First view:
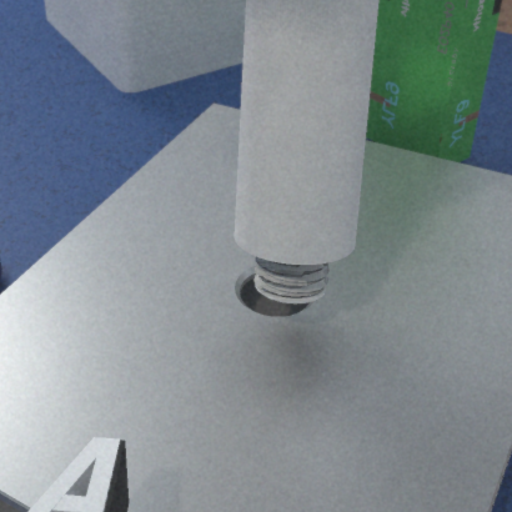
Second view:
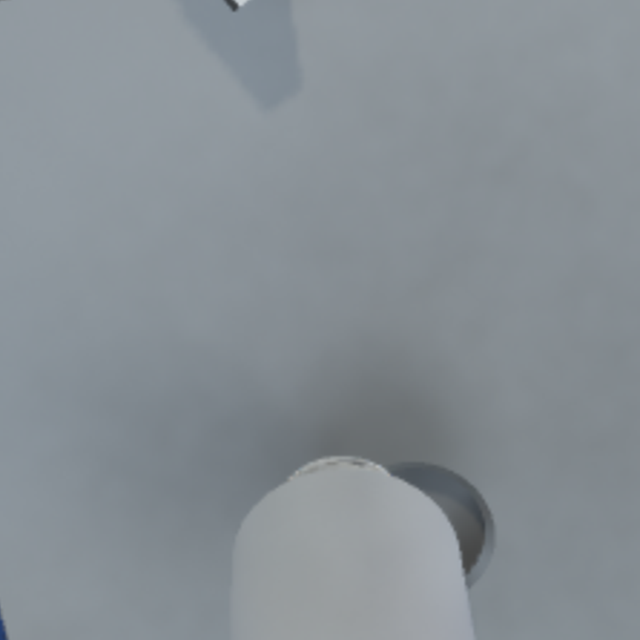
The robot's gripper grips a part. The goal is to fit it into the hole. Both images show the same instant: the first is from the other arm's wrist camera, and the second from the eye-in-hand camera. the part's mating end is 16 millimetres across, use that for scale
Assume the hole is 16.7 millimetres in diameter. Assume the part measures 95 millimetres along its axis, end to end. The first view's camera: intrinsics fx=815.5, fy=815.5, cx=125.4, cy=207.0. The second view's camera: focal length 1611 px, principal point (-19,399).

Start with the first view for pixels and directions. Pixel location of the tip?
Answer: (290,287)

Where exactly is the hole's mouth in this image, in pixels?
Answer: (275,288)

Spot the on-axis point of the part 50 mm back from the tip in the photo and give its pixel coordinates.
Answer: (306,60)

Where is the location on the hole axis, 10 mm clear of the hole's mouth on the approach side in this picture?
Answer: (277,255)

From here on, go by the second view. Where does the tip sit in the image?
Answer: (341,509)

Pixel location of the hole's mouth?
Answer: (415,534)

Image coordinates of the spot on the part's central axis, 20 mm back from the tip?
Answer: (347,606)

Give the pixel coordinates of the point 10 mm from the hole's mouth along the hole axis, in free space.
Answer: (411,564)

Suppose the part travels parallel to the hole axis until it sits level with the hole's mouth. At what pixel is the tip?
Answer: (348,484)

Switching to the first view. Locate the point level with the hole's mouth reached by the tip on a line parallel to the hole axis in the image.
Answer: (288,318)

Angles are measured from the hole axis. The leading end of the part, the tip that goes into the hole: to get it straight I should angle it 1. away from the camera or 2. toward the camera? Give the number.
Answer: 1

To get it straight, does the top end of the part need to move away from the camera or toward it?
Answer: Toward

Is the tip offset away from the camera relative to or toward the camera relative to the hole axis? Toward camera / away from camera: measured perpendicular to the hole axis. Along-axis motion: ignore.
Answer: Toward

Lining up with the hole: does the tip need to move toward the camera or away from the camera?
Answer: Away

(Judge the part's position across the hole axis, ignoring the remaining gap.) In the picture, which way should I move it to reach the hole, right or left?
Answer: left
